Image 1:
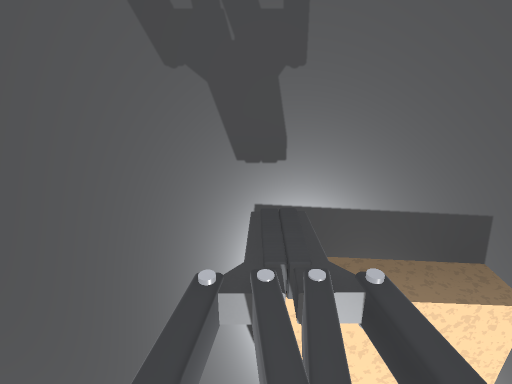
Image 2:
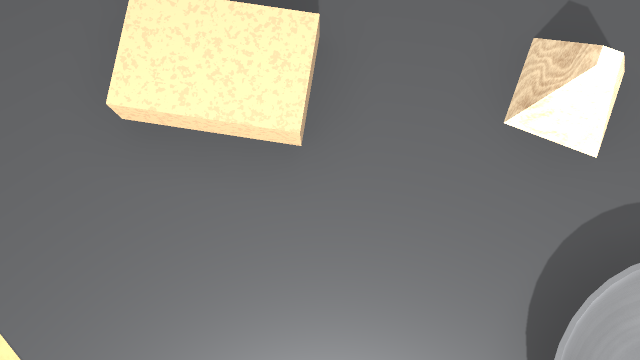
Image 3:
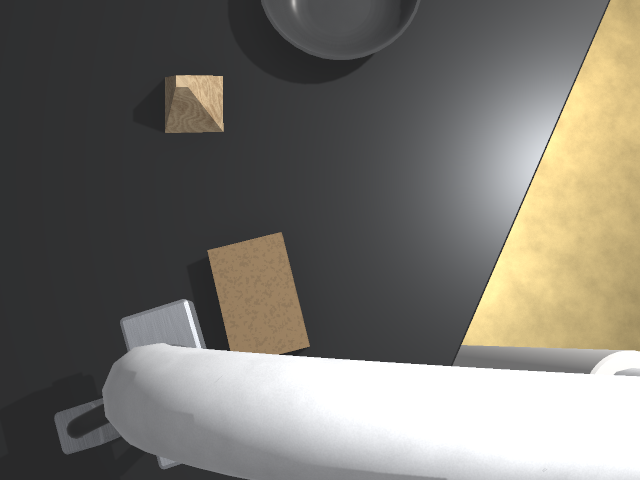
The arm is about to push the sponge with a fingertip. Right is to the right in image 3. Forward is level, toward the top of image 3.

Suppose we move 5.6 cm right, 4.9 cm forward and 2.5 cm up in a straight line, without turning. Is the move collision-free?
Yes.
